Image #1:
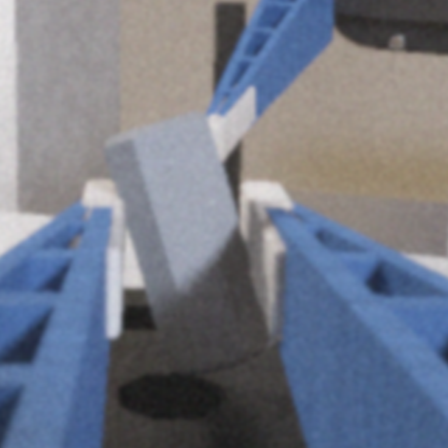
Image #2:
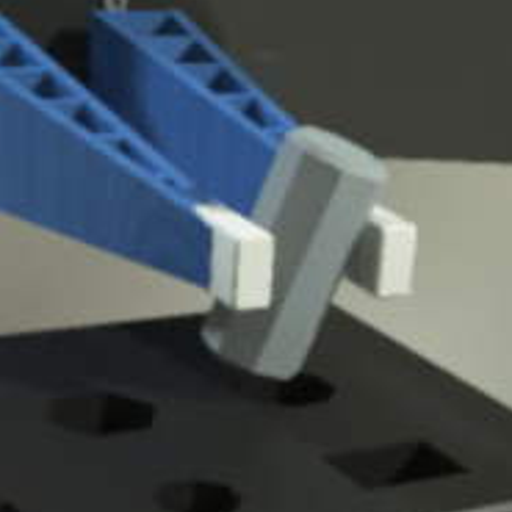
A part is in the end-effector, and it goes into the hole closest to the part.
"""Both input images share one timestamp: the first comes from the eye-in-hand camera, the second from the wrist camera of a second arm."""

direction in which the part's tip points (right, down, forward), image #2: [-0.39, 0.79, 0.47]
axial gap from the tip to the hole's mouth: 5.5 mm
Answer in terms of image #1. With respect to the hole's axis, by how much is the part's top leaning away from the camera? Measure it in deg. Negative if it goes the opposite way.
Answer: 8
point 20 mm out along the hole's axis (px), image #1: [174, 257]
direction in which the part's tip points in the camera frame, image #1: [0.29, 0.96, 0.03]
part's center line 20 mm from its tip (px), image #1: [181, 220]
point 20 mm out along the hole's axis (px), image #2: [295, 260]
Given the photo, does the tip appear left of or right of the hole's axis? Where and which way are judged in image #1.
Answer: right
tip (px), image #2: [247, 358]
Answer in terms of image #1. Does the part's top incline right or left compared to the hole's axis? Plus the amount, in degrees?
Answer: 18° left
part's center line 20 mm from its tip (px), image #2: [301, 238]
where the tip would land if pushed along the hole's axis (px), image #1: [221, 394]
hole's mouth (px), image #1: [171, 395]
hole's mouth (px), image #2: [285, 387]
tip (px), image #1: [222, 358]
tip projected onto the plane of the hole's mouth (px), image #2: [245, 392]
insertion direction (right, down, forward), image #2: [-0.06, 0.86, 0.50]
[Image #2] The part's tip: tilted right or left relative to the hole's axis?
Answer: left
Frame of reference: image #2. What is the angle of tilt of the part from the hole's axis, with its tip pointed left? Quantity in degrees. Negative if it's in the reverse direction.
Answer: 20
